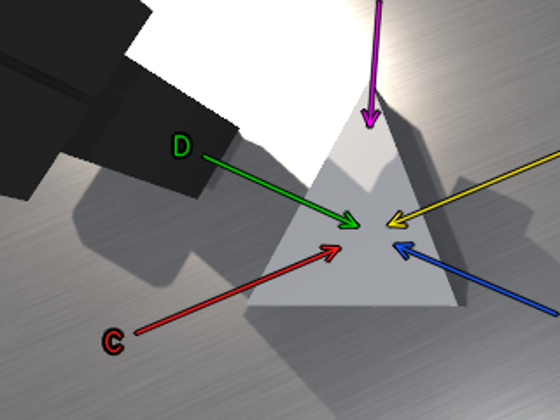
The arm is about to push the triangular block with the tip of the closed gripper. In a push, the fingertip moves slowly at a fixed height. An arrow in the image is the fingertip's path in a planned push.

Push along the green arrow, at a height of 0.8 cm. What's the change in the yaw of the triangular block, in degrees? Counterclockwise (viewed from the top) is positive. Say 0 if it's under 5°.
0
